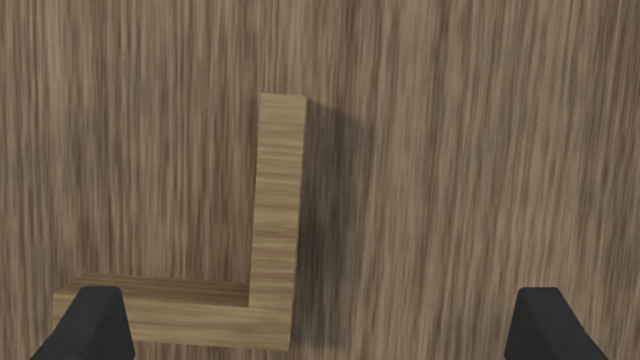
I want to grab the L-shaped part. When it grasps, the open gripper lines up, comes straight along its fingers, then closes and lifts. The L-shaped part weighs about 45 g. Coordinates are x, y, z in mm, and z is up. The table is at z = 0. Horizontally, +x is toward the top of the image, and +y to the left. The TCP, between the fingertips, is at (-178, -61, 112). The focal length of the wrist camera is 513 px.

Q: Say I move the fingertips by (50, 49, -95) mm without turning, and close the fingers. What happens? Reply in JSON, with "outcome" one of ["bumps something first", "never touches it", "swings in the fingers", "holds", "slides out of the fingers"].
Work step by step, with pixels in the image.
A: Open fingertips: (86, 92) and (293, 92)
Their height above the table: 17 mm
Way in: a finger hits the L-shaped part at (303, 128).
Answer: {"outcome": "bumps something first"}
